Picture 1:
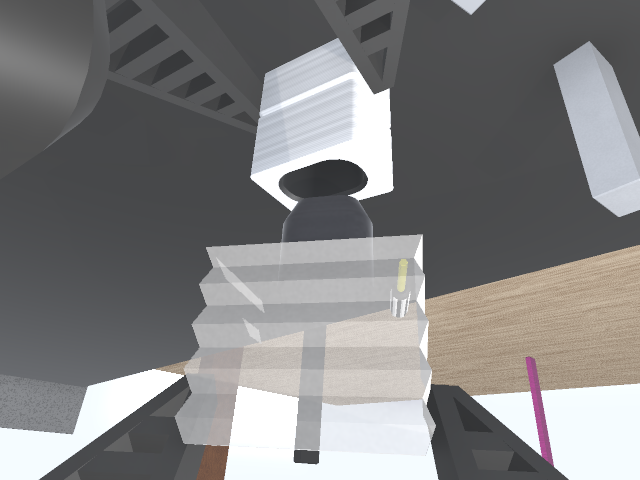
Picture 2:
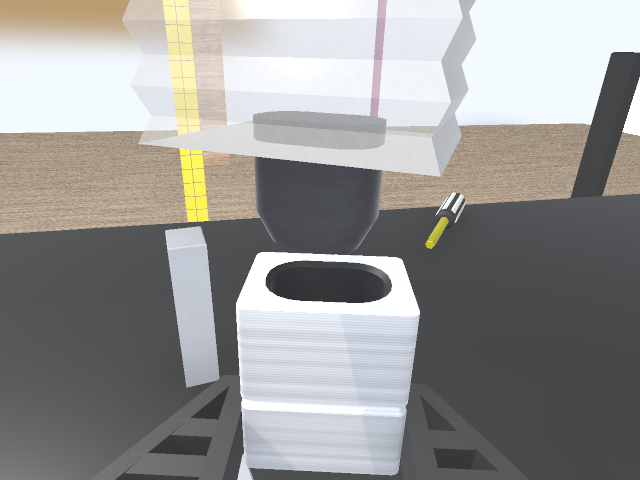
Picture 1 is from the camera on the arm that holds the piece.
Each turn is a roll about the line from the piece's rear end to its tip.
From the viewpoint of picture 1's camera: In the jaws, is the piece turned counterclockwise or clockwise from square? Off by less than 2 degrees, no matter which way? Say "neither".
counterclockwise

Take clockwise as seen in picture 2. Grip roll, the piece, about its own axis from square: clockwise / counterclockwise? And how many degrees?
counterclockwise, 12 degrees
